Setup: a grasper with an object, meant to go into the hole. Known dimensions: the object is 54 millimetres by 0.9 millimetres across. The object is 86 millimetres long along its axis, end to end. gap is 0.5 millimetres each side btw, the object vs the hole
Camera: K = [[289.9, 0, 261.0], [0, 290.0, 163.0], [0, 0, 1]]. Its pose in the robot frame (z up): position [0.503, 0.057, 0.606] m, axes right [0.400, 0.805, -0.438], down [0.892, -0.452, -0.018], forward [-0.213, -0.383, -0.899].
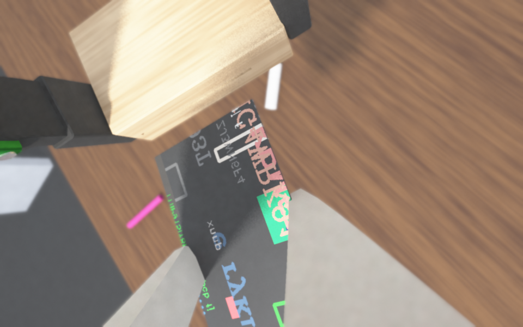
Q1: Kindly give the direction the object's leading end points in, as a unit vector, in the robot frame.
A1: [-1.00, 0.07, 0.02]
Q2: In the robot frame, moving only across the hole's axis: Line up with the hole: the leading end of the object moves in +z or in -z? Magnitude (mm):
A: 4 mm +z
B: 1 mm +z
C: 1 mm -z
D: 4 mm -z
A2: C
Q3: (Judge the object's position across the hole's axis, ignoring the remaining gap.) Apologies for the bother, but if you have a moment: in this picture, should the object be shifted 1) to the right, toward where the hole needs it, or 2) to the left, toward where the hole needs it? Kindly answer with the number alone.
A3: 1
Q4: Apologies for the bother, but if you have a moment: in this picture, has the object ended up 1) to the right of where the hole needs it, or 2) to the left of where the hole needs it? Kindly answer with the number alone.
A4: 2
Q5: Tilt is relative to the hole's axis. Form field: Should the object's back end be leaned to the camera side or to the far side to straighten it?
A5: The back end should be leaned 2° to the far side.
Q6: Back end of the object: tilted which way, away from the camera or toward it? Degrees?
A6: Toward the camera, 2°
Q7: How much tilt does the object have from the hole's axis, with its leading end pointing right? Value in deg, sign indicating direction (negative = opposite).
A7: 6
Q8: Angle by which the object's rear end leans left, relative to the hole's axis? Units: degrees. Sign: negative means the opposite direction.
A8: 6
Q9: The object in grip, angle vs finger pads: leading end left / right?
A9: right
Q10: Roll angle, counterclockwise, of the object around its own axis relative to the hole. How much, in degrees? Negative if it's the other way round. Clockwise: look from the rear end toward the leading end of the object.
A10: 13
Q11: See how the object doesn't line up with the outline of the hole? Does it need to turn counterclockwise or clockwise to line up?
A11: clockwise
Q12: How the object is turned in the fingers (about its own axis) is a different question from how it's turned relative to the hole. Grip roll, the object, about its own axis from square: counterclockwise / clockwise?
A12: counterclockwise
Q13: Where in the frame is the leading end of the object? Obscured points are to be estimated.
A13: (198, 130)
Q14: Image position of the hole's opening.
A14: (194, 103)
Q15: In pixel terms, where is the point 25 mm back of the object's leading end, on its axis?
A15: (219, 188)
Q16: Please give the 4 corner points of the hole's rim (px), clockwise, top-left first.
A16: (141, 133), (249, 68), (250, 69), (144, 134)
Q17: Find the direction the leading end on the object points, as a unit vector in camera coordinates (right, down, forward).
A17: [-0.35, -0.92, 0.17]
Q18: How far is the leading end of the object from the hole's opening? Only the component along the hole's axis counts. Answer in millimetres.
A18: 12 mm
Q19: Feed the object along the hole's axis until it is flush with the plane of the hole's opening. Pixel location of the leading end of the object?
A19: (187, 106)
